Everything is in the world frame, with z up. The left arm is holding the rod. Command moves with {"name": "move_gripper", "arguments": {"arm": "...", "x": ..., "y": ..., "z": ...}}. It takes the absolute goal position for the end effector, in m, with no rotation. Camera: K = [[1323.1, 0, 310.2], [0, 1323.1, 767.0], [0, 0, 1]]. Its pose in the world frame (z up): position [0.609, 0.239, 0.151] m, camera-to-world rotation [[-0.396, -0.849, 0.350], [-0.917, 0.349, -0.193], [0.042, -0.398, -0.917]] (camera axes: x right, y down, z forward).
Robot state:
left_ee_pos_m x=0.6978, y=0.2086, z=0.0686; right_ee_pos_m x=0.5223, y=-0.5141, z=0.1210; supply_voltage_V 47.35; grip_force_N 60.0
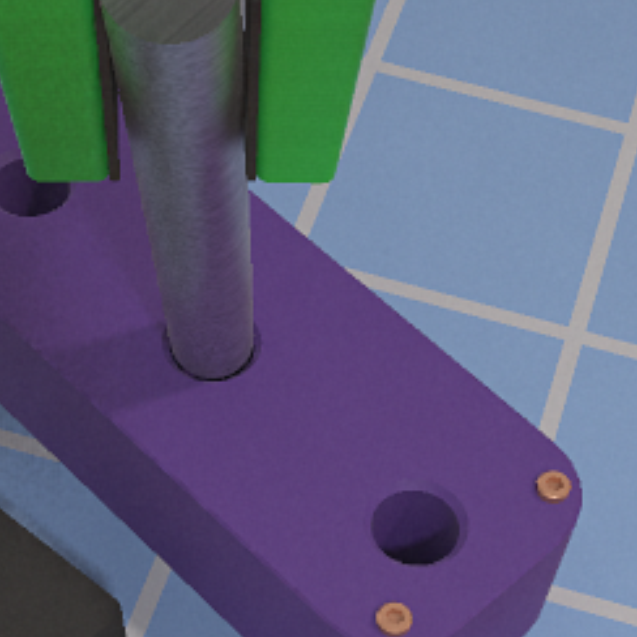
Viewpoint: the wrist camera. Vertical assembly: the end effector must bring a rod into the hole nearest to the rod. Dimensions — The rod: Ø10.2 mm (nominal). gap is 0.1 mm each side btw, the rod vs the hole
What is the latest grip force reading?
60.0 N
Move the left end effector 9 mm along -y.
{"name": "move_gripper", "arguments": {"arm": "left", "x": 0.6978, "y": 0.1996, "z": 0.0686}}
